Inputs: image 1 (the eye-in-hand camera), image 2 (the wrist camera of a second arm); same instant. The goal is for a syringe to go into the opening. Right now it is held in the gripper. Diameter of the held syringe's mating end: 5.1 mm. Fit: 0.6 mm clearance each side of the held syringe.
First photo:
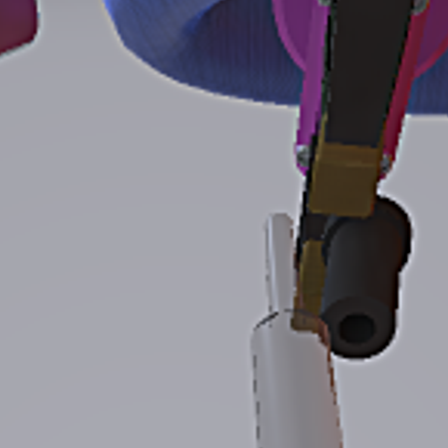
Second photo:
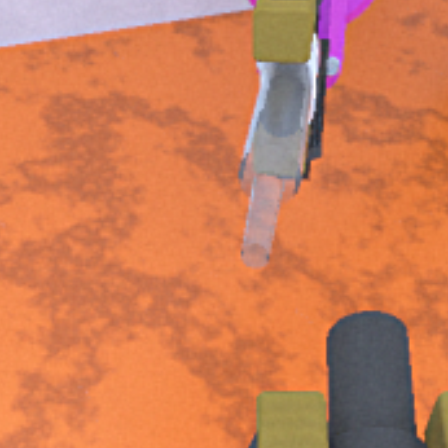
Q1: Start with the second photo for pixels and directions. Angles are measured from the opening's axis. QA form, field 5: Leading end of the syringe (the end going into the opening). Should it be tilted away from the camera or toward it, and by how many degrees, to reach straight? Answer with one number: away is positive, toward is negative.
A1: 11°
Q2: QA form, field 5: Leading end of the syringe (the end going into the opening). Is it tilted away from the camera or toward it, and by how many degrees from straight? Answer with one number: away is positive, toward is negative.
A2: -11°
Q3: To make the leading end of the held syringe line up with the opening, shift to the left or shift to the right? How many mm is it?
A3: right, 17.1 mm
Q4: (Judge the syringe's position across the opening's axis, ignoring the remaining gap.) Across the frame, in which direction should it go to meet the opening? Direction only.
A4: right
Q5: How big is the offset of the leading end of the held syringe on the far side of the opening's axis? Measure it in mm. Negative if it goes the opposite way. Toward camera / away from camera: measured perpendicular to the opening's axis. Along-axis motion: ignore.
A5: -16.3
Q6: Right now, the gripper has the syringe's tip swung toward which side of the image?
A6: Left
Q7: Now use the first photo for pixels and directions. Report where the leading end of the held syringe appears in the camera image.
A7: (278, 224)
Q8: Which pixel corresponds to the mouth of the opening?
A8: (356, 329)
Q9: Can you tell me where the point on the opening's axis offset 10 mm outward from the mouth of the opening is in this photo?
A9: (351, 369)
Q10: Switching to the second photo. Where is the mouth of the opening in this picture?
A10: (367, 338)
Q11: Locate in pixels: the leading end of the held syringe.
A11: (254, 256)
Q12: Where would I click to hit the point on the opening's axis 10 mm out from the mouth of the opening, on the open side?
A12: (364, 292)
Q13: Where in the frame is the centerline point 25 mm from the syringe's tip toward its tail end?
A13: (270, 174)
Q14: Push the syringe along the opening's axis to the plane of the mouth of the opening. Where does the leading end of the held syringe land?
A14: (254, 264)
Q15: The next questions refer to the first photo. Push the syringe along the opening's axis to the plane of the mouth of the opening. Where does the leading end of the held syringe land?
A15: (279, 218)
